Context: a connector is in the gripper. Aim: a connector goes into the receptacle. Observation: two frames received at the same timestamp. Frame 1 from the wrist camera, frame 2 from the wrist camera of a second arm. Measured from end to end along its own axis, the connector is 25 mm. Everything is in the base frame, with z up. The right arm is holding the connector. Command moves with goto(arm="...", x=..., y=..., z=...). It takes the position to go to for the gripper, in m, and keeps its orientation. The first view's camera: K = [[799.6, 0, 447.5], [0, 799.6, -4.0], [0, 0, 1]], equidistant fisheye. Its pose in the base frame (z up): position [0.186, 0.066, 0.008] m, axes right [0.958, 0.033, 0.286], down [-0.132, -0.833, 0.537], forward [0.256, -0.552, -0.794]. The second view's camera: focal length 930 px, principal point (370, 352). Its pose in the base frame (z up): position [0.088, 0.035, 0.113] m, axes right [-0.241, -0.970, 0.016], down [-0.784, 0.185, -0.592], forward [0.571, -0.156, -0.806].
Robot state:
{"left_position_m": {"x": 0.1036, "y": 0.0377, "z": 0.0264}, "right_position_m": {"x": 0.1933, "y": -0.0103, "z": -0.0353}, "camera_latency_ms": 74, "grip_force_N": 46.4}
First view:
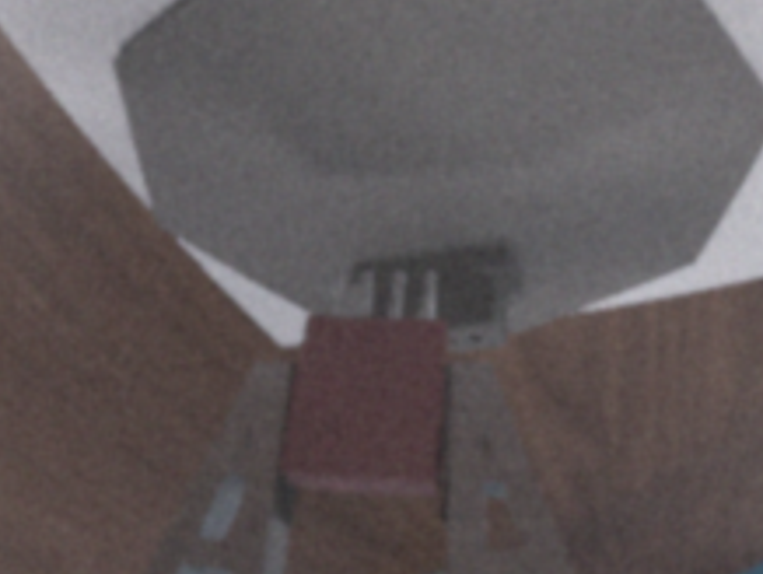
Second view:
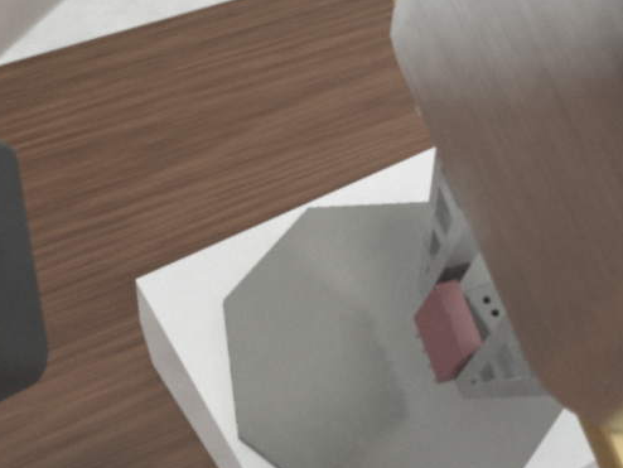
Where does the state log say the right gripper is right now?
{"x": 0.1933, "y": -0.0103, "z": -0.0353}
